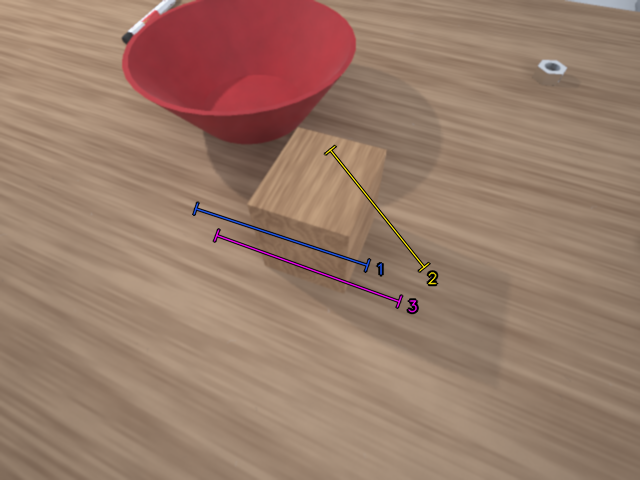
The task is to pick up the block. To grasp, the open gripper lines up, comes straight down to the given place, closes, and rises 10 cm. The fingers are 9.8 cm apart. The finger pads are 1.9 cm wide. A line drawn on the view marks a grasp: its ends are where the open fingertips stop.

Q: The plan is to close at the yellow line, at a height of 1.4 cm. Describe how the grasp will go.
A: A finger hits the bowl on the way in.

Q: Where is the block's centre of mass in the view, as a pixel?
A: (321, 212)
